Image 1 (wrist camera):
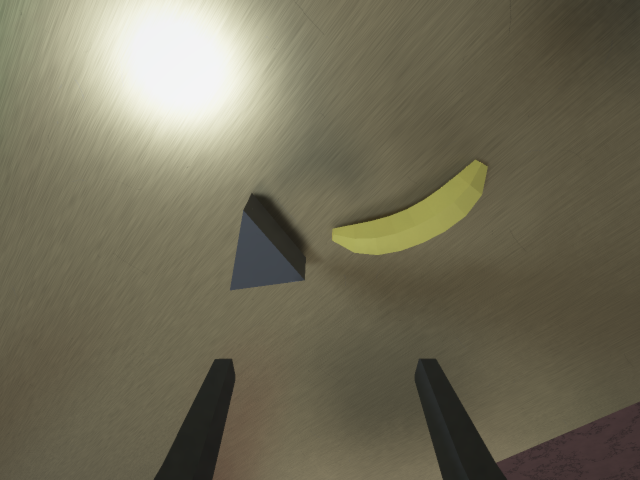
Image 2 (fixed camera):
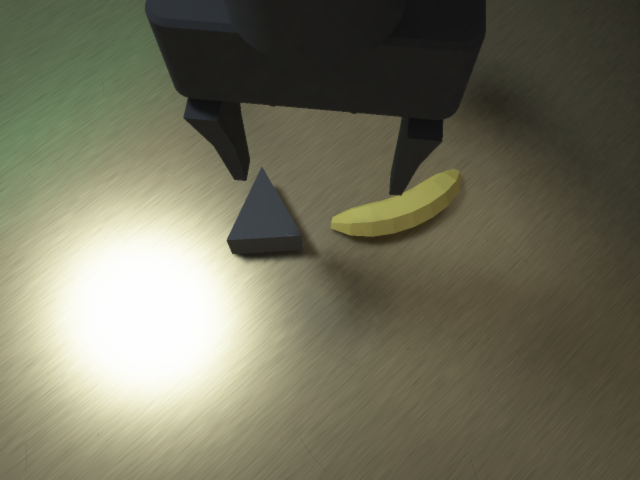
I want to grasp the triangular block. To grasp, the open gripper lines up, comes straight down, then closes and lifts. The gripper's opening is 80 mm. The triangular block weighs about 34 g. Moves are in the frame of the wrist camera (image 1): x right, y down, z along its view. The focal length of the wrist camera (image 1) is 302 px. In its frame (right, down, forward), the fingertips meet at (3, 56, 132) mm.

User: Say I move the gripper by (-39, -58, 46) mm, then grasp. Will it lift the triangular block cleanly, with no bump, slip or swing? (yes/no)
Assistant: no
